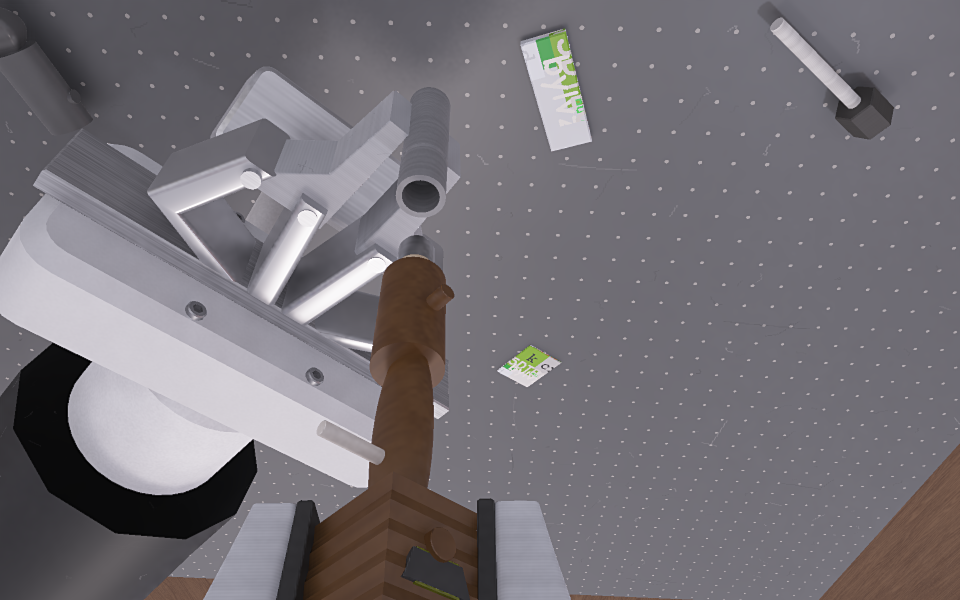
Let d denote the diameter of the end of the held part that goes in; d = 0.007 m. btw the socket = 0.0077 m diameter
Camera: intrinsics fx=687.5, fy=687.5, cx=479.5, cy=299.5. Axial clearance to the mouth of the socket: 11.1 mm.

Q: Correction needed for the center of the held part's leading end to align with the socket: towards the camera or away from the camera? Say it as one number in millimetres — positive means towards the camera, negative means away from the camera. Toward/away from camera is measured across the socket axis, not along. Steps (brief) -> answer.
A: Tip at (416, 247), socket at (420, 196)
Gap along the axis ≈ 11.1 mm
Pushed straight in, it lands at (420, 214)
Its miss has a component of 18.1 px away from the camera
Scale that way ≈ 4.12 px/mm
Offset = 18.1 / 4.12 = 4.4 mm
Answer: 4.4

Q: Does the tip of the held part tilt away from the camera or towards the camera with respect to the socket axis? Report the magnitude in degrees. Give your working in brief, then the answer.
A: If it were straight, the held part would be seen about 37° from end-on
It's seen about 37° from end-on
Its back end leans 37 - 37 = 0°
Answer: 0°

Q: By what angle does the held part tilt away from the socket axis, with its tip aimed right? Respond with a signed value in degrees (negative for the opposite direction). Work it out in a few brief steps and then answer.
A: Tip at (416, 247)
50 mm back along its center line: (400, 461)
If it were straight, that would be at (395, 461)
The difference has a component of 4.5 px right
At about 7.22 px/mm, that's 4.5 / 7.22 = 0.6 mm
Its back end leans asin(0.6 / 50) = 1° that way, so its tip points left
Answer: -1

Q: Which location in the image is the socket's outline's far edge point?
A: (419, 212)

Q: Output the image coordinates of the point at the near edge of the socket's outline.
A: (422, 180)

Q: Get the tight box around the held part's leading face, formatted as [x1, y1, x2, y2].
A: [402, 235, 431, 258]

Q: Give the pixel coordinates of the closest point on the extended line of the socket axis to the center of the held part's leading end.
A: (417, 228)
